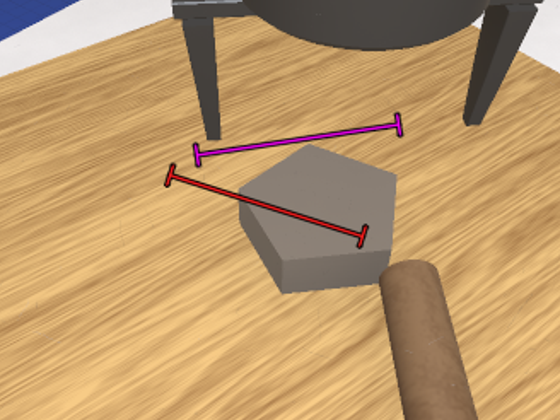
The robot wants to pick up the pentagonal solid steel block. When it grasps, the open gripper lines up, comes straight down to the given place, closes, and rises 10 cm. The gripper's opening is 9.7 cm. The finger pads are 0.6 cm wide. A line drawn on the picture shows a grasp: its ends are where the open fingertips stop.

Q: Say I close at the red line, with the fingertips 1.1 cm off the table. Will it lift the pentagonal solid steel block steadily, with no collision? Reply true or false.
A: false
